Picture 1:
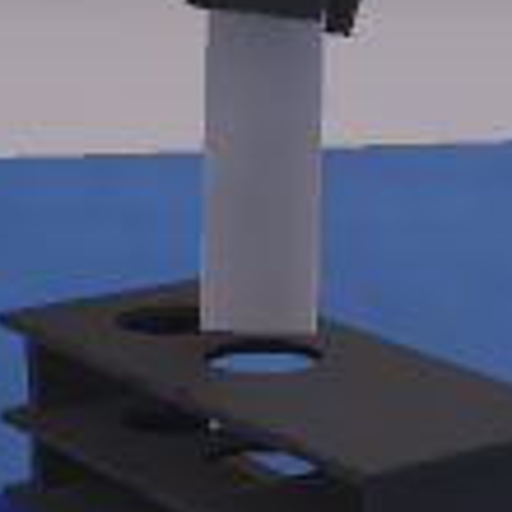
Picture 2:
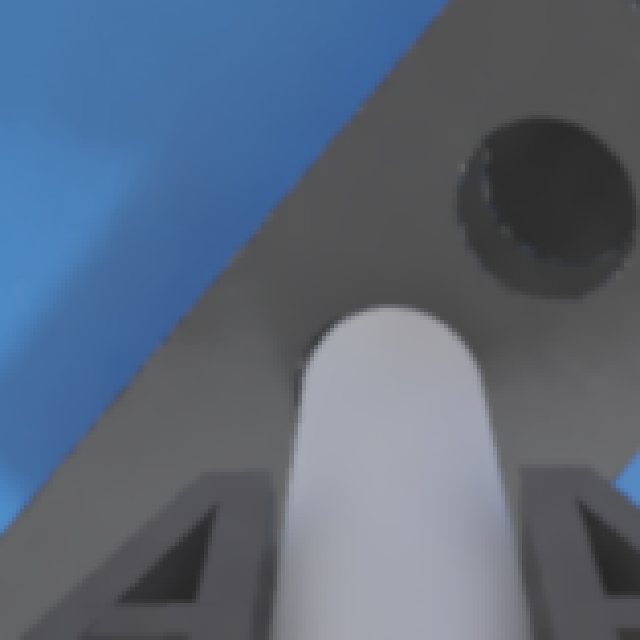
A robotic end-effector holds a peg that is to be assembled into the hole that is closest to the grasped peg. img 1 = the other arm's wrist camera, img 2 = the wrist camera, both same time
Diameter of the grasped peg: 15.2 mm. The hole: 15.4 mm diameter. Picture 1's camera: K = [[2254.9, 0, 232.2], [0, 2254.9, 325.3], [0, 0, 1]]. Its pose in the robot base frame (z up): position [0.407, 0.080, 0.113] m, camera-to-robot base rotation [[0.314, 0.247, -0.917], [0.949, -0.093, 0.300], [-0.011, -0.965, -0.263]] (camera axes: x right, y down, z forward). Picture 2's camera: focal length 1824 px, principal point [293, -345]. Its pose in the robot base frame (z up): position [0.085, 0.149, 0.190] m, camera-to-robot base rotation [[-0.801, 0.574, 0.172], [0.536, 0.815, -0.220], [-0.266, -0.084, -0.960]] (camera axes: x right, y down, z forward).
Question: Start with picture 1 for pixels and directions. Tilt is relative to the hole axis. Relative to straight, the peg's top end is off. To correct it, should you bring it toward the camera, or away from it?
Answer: toward

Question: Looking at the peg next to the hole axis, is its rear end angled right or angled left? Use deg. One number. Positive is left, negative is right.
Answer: -2

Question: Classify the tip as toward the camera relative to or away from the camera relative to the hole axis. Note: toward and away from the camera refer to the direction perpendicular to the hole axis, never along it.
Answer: Away

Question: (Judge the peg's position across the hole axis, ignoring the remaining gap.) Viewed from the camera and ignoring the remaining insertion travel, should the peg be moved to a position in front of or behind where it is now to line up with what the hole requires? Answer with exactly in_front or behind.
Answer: in_front
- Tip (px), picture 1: [257, 329]
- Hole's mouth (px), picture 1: [262, 355]
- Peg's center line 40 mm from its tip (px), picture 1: [265, 19]
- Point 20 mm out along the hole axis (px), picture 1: [261, 203]
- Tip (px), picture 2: [392, 402]
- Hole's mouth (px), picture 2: [379, 403]
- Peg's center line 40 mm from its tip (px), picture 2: [399, 590]
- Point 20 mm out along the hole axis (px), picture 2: [320, 485]
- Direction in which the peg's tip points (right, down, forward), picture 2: [0.04, 0.11, 0.99]
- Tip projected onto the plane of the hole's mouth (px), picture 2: [399, 391]
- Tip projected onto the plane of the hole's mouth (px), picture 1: [258, 351]

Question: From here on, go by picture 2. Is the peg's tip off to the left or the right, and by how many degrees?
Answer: The left, 13°

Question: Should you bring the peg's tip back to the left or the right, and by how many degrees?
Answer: The right, 13°

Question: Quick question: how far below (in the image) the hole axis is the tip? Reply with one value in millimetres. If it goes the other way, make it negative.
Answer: -1

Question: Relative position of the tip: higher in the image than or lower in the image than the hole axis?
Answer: Higher
